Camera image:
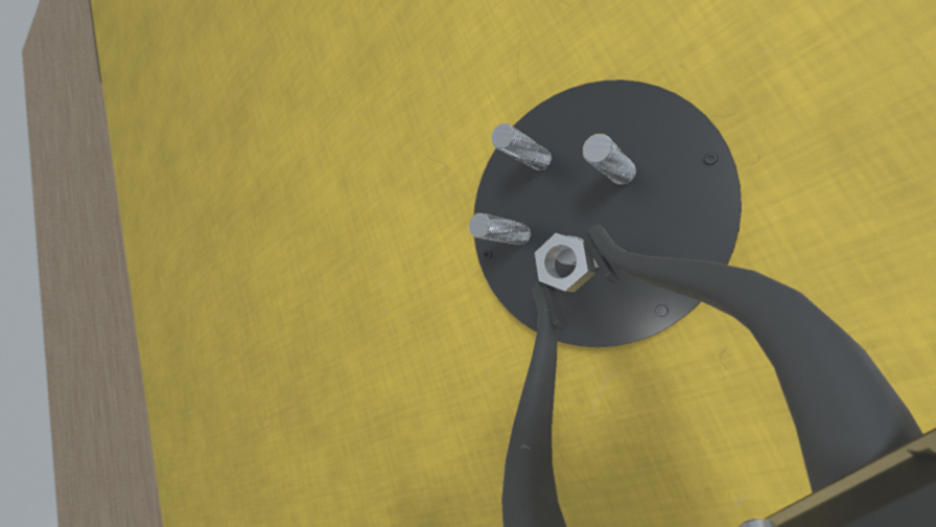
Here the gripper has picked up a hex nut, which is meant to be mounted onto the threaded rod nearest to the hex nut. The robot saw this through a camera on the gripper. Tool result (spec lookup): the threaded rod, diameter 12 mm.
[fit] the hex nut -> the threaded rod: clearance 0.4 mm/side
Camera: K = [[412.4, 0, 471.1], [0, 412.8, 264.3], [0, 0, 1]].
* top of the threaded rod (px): [567, 249]
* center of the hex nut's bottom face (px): [569, 264]
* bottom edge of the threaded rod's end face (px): [565, 264]
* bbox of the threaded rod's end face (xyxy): [554, 235, 581, 264]
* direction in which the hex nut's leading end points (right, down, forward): [0.55, 0.10, 0.83]
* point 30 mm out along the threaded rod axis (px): [536, 244]
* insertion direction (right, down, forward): [0.55, 0.03, 0.84]
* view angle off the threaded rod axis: 20 degrees
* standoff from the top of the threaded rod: 3.7 mm
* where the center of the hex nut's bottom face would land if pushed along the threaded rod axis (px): [572, 264]

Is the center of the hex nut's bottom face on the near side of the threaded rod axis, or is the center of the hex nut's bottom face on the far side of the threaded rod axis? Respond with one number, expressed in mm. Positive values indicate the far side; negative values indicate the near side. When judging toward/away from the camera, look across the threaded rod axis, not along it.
-3.2

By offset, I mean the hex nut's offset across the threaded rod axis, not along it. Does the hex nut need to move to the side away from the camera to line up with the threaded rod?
Yes

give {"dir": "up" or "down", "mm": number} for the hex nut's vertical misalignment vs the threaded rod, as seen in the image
{"dir": "down", "mm": 5.5}

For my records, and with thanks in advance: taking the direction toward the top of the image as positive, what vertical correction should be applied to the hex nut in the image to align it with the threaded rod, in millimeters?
+5.5 mm

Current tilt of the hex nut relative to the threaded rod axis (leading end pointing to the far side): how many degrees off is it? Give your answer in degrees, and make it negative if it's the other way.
-1
